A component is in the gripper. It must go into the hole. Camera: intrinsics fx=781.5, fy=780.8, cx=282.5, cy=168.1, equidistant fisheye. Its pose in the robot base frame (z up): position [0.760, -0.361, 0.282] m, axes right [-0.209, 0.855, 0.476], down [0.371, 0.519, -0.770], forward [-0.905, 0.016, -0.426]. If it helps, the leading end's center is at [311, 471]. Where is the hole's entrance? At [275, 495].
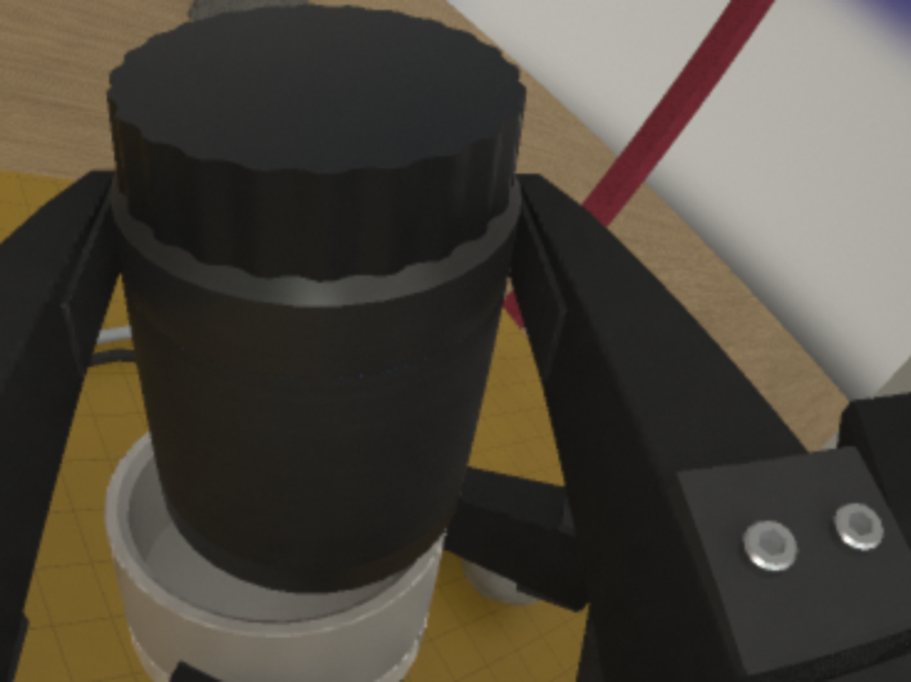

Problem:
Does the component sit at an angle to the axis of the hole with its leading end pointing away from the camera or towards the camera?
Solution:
Away
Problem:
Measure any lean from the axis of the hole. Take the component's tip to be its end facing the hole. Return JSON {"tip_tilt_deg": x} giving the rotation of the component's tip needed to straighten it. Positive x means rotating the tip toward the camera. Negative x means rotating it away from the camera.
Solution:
{"tip_tilt_deg": 8}
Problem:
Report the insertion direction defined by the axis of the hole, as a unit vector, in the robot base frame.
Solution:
[0.00, 0.49, -0.87]
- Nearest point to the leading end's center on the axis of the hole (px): [275, 466]
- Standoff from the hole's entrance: 7.2 mm
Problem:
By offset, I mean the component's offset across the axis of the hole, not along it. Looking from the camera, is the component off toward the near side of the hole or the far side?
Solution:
Near side
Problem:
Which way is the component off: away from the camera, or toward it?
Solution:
toward
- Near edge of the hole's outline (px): [271, 614]
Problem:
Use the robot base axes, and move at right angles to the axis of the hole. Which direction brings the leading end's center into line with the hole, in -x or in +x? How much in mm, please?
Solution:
0.1 mm +x
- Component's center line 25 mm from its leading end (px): [313, 368]
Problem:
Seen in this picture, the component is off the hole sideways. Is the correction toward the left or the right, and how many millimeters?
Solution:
Toward the left, 6.1 mm
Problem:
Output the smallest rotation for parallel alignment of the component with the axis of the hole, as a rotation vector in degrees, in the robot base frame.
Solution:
[1, -7, -4]
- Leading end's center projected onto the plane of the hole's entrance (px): [310, 500]
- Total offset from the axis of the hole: 6.2 mm
